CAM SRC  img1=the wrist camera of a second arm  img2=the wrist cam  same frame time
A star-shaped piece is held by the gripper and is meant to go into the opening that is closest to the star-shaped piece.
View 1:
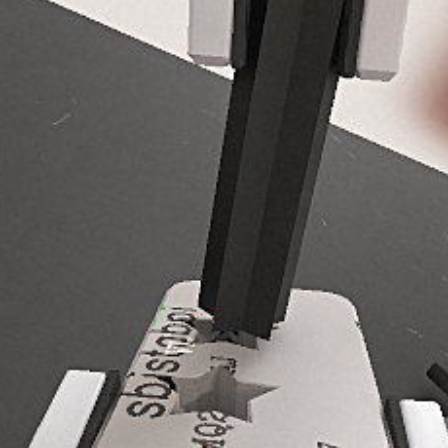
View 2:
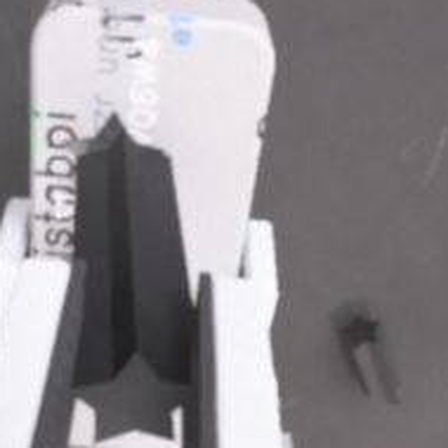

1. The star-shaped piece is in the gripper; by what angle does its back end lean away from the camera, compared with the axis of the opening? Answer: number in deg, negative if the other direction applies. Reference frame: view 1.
-2

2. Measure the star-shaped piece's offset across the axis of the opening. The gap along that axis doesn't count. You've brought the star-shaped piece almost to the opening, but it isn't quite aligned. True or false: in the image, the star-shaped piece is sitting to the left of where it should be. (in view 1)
False

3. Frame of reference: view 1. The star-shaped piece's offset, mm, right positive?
2.4 mm

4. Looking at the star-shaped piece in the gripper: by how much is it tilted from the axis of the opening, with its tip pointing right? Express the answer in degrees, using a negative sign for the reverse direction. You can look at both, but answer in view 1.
-6

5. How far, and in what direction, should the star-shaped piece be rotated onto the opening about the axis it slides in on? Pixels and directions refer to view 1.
3 degrees clockwise

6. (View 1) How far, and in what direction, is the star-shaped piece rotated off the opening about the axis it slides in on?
3 degrees counterclockwise

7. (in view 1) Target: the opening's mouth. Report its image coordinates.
[227, 329]

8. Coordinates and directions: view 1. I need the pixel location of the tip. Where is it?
[240, 319]

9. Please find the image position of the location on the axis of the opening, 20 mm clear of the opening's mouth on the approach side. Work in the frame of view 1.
[234, 226]

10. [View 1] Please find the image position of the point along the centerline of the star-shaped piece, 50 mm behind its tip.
[295, 34]

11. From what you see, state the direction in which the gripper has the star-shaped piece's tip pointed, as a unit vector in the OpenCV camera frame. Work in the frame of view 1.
[-0.18, 0.88, 0.45]

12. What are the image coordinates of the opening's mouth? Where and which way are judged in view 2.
[111, 161]

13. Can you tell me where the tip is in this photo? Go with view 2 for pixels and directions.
[123, 168]

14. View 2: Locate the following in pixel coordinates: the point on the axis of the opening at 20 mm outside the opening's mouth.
[100, 218]

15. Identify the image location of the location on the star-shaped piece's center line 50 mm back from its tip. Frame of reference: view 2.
[133, 364]

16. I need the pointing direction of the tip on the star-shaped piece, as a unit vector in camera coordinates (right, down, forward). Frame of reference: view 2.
[-0.05, -0.56, 0.83]

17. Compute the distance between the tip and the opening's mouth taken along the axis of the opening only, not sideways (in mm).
2.2 mm

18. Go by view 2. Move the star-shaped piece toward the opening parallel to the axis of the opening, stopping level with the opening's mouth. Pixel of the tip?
[124, 162]

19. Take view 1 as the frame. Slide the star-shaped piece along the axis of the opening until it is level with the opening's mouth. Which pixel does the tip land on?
[239, 330]

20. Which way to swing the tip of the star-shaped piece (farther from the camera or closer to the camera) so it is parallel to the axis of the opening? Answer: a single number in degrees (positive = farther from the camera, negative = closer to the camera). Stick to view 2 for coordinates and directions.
2

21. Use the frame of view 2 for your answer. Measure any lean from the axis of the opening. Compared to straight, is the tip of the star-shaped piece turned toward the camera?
Yes

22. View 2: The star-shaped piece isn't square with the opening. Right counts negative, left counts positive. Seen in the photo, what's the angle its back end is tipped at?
-6°

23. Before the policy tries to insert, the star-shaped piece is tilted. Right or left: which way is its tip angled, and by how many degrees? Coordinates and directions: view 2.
Left, 6 degrees
